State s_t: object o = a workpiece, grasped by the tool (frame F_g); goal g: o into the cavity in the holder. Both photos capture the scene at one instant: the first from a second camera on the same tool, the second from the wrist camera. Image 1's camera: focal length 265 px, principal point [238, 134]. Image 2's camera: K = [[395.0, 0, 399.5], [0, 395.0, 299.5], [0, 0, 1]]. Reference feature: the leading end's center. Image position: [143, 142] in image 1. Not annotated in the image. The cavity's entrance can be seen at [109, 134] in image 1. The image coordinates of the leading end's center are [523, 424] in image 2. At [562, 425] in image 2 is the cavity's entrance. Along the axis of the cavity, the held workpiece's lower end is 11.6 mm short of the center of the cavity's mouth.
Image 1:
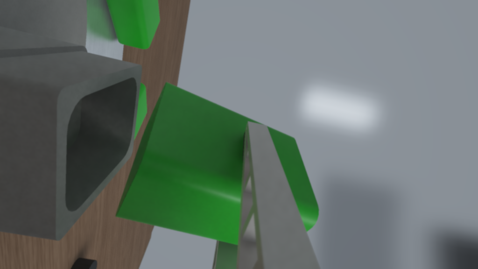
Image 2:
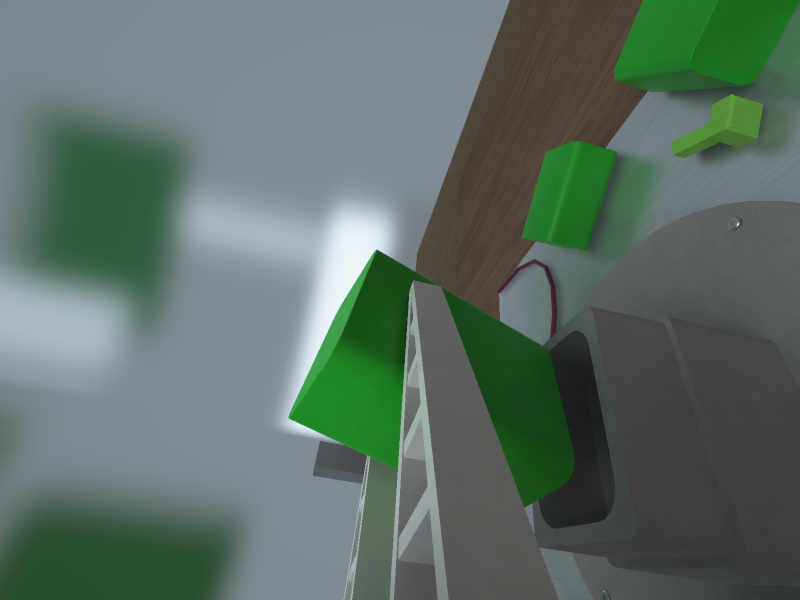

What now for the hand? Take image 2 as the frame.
Tilt the workpiece's rear end 15° toward the bottom of the picture and 9° further from the camera, pivoting on its leading end. Turn it 18° clockwise, as seen from its rear end. Then push it straight in.
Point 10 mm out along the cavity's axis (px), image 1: [139, 140]
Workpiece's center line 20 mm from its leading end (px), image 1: [199, 161]
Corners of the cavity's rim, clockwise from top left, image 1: [67, 102], [138, 74], [130, 150], [64, 224]
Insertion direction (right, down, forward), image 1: [-0.97, -0.21, -0.11]
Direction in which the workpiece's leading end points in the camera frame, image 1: [-0.87, -0.35, -0.36]
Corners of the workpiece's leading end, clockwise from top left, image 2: [487, 392], [546, 340], [580, 476], [494, 525]
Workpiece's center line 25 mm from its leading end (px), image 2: [446, 383]
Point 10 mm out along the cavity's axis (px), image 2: [528, 418]
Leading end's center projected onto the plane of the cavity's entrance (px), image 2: [562, 431]
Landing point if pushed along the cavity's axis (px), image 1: [106, 134]
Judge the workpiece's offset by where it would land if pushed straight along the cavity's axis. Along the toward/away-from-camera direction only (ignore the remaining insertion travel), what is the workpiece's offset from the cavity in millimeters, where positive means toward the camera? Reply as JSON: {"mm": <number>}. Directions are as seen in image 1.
{"mm": 1.7}
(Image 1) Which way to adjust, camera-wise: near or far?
Far.
